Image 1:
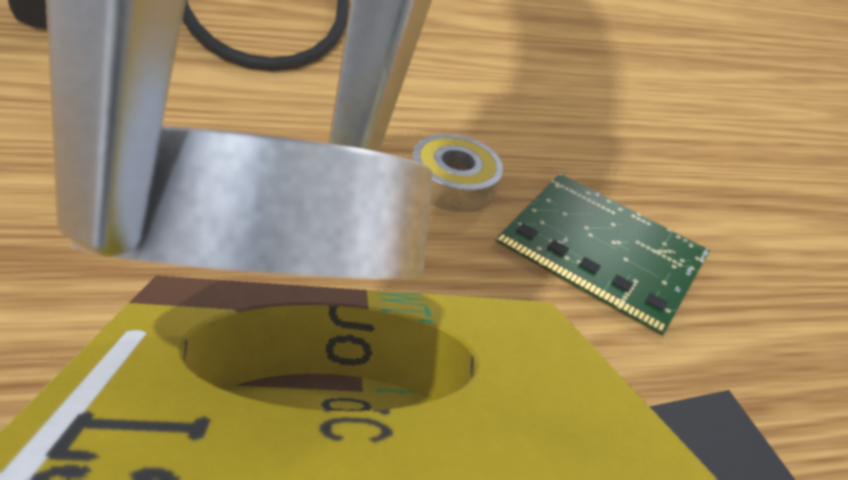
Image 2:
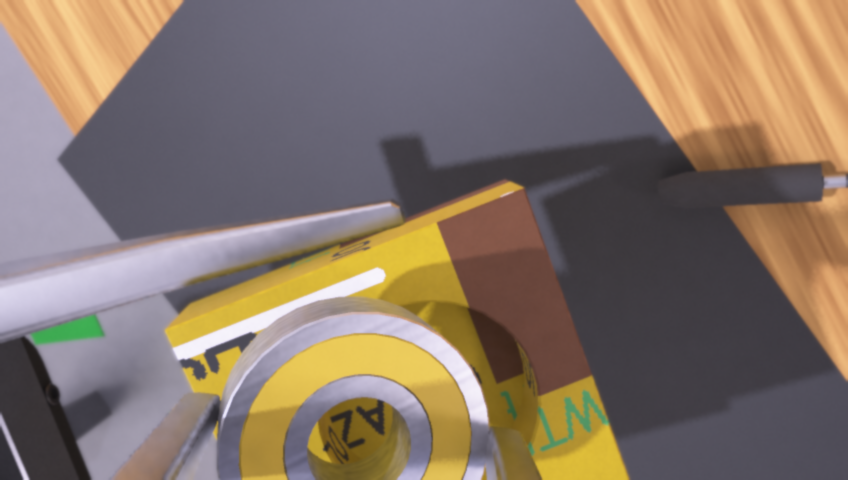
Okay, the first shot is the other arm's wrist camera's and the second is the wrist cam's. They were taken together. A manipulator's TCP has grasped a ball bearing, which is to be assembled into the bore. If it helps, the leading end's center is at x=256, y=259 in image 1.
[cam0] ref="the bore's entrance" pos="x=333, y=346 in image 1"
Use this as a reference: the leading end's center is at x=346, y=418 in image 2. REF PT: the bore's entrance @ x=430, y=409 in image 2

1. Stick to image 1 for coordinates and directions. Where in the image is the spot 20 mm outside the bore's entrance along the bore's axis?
x=344, y=200

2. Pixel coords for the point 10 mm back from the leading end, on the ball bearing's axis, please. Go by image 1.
x=264, y=172

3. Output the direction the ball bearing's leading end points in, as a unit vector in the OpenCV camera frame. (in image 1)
[-0.09, 1.00, 0.01]

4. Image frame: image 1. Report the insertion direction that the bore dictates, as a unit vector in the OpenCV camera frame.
[-0.10, 0.97, 0.20]

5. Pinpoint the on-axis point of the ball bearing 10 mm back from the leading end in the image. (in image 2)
x=357, y=442

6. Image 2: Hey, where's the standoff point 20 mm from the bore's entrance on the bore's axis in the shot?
x=441, y=462

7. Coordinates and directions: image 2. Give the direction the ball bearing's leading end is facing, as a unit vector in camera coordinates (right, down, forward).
[-0.26, -0.10, 0.96]

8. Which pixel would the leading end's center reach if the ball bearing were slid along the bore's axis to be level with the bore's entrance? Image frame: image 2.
x=349, y=385

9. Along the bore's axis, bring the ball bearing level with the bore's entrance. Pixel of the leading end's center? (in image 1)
x=249, y=375

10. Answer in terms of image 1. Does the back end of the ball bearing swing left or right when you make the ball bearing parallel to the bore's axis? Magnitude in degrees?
Left, 1°

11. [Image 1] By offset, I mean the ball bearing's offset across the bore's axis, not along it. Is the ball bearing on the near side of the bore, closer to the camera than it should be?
Yes

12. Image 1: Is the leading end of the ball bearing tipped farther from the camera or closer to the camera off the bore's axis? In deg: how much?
Closer, 11°
